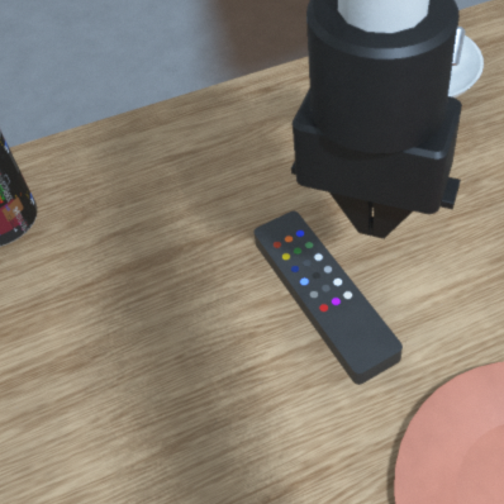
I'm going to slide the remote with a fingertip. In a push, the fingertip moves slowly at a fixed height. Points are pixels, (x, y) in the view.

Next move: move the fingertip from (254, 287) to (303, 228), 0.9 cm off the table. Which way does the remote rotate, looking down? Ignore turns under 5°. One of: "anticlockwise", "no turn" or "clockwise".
clockwise
